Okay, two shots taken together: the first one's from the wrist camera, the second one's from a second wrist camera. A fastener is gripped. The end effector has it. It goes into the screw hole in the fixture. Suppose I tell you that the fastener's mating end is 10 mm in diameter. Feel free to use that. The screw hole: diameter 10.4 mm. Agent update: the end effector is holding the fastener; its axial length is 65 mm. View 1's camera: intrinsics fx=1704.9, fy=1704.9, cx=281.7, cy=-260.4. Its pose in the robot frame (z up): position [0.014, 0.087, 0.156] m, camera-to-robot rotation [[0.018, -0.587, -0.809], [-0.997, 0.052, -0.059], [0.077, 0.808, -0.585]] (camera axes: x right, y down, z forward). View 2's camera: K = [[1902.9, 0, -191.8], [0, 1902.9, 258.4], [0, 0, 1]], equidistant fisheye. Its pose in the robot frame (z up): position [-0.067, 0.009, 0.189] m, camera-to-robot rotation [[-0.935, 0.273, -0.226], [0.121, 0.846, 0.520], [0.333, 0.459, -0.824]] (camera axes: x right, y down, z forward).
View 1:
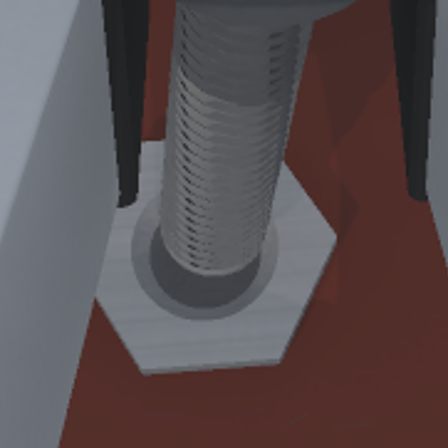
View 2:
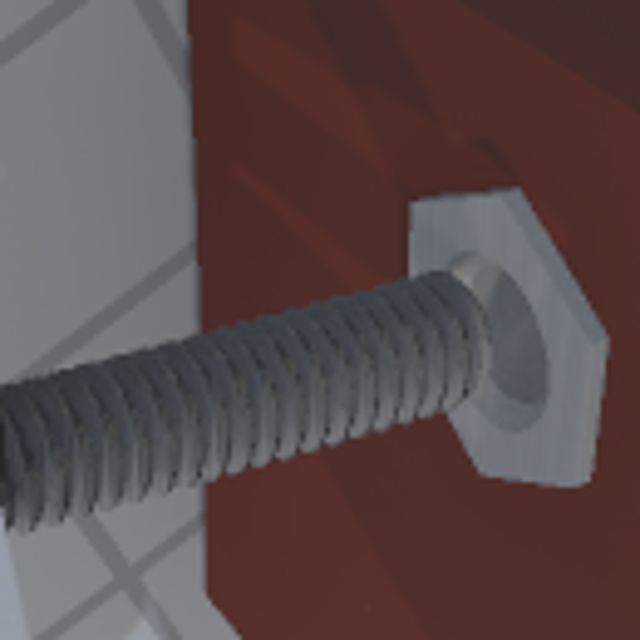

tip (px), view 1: (212, 225)
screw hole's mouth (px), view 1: (204, 246)
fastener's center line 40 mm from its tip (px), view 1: (242, 22)
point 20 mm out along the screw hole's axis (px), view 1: (195, 162)
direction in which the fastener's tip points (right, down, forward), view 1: [-0.09, 0.59, 0.80]
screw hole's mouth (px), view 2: (491, 342)
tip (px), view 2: (455, 336)
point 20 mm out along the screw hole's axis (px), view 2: (253, 433)
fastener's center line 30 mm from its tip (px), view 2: (78, 441)
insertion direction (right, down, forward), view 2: [0.93, -0.29, 0.22]
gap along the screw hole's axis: 3 mm
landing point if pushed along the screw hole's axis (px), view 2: (483, 325)
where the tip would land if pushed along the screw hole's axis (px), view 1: (213, 235)
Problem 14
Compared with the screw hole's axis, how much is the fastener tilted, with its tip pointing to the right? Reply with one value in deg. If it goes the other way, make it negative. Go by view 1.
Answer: -5
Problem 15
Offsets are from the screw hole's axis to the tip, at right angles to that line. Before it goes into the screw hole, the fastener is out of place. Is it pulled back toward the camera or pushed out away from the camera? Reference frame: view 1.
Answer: Pushed out
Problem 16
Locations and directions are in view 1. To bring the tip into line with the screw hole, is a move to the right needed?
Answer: no
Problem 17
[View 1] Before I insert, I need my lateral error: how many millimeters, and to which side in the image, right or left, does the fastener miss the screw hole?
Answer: 1 mm, right
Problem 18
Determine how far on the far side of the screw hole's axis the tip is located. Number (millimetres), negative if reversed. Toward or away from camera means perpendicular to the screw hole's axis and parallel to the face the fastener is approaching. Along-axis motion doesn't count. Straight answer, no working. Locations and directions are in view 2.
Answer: 0
